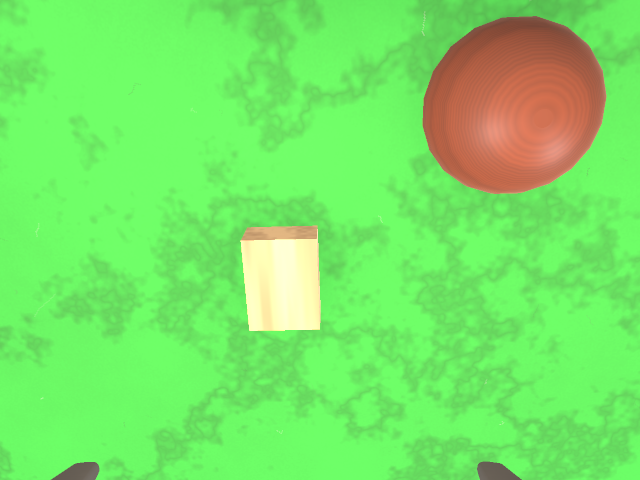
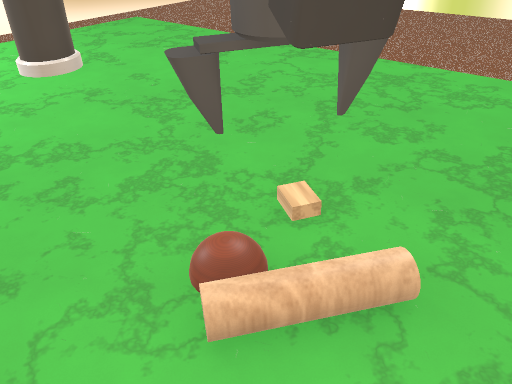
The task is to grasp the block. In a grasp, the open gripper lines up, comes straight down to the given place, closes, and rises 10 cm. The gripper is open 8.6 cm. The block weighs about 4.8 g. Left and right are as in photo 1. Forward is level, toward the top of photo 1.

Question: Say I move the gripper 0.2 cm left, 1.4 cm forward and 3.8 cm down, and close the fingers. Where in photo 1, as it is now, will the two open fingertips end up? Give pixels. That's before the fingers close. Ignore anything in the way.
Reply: (144, 327) and (437, 325)

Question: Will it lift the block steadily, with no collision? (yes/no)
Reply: no

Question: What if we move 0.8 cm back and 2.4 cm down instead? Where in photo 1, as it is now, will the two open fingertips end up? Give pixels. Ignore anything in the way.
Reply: (143, 418) and (448, 418)
